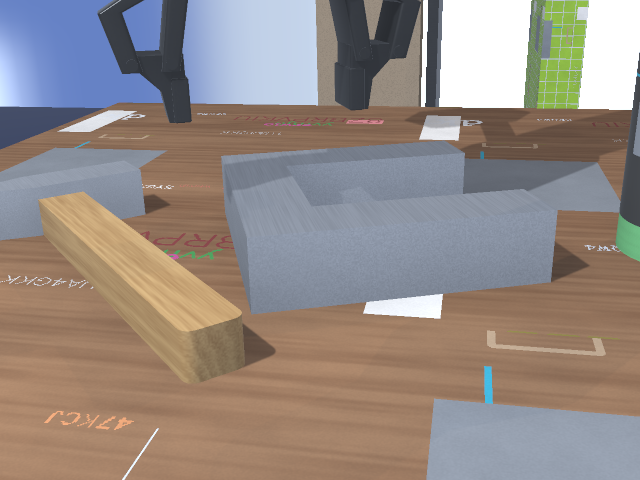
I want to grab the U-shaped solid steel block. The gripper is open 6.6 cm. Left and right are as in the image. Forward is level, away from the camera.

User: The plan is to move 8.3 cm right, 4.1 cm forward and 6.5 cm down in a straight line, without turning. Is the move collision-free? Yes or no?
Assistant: No
